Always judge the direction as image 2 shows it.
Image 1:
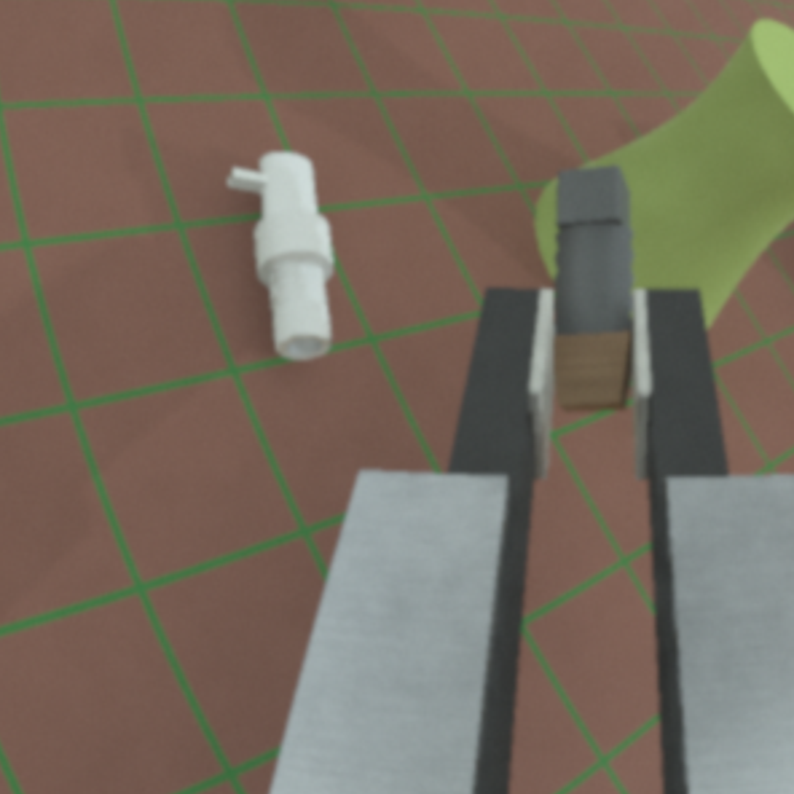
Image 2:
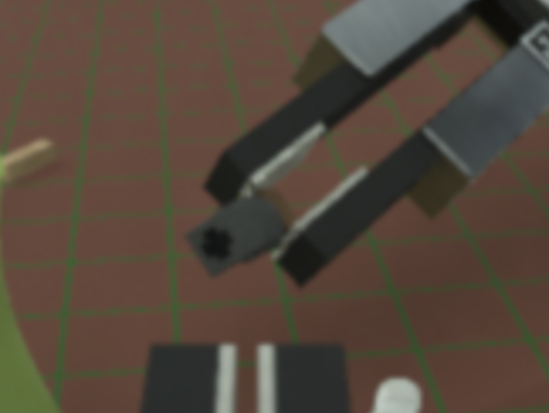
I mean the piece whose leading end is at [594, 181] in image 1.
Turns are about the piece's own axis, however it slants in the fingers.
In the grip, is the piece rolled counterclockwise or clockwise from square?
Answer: clockwise

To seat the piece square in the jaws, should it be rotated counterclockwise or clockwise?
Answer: counterclockwise
